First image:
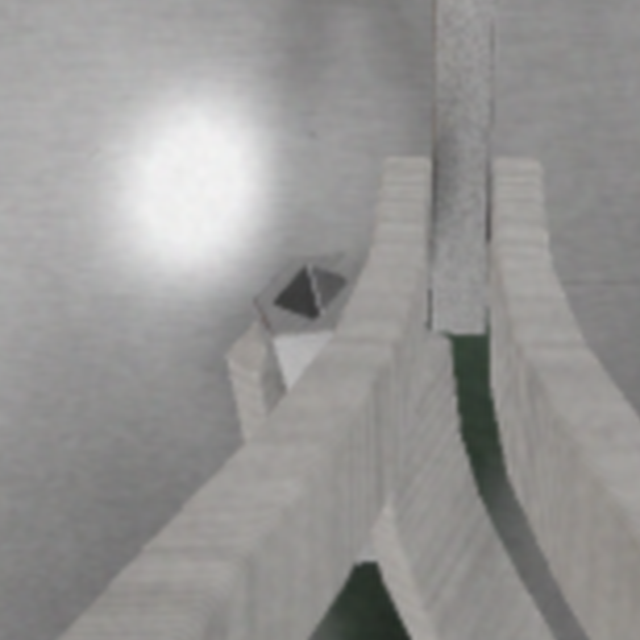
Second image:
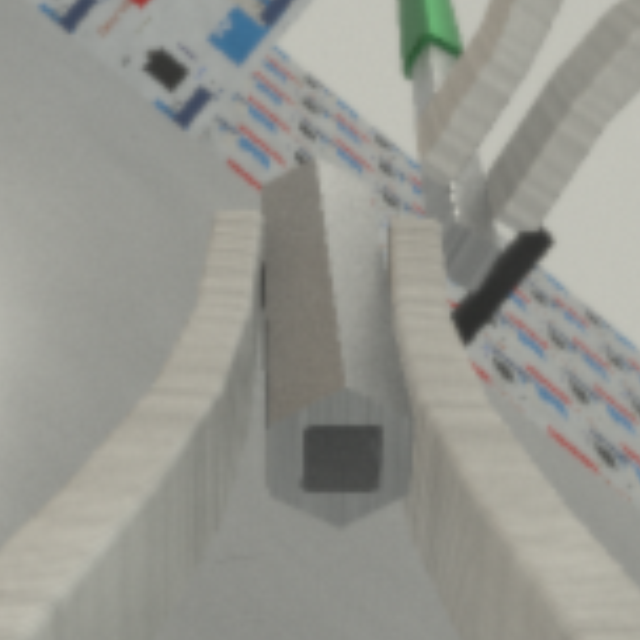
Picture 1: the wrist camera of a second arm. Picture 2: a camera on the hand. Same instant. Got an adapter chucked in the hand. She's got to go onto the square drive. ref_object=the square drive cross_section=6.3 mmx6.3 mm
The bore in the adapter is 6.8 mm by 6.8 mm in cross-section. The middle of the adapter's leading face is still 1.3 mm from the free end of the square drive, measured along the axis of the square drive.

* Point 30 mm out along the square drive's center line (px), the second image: x=488, y=409
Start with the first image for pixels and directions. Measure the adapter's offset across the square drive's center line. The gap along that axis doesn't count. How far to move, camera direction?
5.9 mm toward the camera.
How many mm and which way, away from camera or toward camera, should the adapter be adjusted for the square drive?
5.9 mm toward the camera.
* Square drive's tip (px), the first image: x=460, y=312
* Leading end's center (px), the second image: x=314, y=211
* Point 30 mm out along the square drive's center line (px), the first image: x=456, y=515
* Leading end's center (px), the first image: x=310, y=291
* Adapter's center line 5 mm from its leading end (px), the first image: x=319, y=323
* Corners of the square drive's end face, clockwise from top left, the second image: x=454, y=222, x=502, y=249, x=474, y=294, x=427, y=267
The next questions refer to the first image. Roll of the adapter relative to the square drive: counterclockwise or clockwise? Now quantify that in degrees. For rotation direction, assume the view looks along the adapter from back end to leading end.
28 degrees counterclockwise
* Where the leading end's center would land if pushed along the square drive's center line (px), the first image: x=310, y=282
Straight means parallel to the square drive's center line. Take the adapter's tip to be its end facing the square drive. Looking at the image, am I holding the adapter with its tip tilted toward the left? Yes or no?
Yes
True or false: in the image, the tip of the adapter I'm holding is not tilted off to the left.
False
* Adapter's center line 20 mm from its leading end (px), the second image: x=327, y=324
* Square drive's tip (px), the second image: x=464, y=258
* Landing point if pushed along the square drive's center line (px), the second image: x=314, y=206
